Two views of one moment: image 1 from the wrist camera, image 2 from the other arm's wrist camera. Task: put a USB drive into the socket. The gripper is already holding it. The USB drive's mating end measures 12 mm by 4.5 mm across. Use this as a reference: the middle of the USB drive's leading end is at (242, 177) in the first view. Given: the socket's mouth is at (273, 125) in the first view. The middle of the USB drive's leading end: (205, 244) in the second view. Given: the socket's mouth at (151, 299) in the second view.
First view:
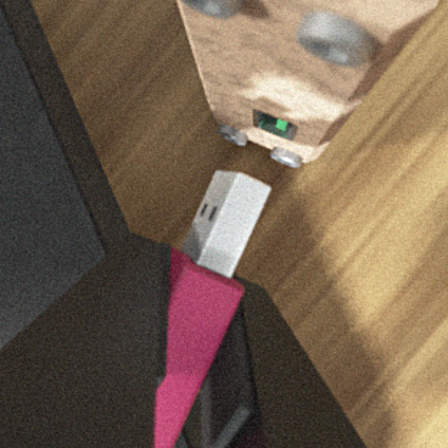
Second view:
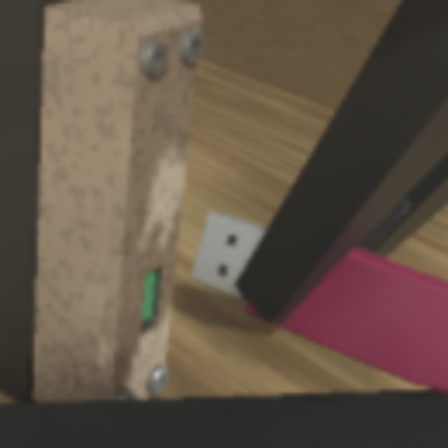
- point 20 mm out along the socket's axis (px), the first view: (221, 249)
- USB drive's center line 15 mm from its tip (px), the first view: (193, 285)
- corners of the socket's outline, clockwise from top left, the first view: (258, 110), (292, 124), (287, 139), (257, 127)
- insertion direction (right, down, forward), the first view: [0.39, -0.92, -0.01]
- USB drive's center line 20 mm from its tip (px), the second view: (309, 284)
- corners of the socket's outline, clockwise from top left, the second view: (146, 273), (162, 263), (156, 323), (140, 333)
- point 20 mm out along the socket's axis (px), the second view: (245, 338)
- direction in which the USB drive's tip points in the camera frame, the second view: [-0.75, -0.34, 0.57]
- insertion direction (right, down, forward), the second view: [-0.76, -0.33, 0.56]
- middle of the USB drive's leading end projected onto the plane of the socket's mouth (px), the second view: (157, 226)
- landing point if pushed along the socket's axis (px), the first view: (274, 102)
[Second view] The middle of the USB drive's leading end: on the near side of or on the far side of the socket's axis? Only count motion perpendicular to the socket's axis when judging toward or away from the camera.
near side
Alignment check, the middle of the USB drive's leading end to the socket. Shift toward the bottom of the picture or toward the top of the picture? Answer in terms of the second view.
down
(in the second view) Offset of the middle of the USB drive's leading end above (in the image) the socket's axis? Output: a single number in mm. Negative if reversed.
12.6
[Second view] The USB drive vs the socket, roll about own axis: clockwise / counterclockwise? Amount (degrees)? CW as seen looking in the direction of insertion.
clockwise, 18°
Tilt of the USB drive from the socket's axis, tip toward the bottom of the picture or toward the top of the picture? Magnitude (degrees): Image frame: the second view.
up, 1°
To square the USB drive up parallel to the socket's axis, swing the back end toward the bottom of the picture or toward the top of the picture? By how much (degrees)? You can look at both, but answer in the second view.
up, 1°
